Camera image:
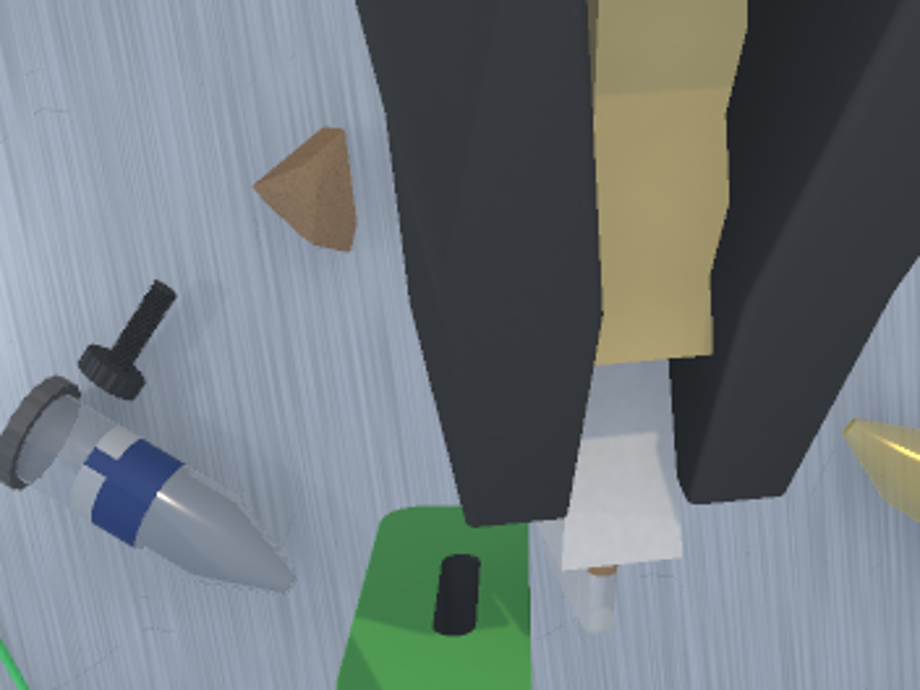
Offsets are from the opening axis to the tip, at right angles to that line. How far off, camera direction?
1 mm too close to the camera.
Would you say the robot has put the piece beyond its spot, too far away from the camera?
No
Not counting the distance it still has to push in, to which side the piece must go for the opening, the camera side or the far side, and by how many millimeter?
To the far side, 1 mm.
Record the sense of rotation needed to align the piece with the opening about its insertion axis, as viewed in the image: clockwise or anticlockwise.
clockwise
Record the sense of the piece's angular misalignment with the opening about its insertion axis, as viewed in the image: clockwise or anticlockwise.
anticlockwise
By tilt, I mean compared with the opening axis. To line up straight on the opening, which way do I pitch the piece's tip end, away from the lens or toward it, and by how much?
Toward the lens, 5.0°
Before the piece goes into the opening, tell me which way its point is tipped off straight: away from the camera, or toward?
Away
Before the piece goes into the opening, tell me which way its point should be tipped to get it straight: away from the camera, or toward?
Toward
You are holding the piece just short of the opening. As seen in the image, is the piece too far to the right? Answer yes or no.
Yes
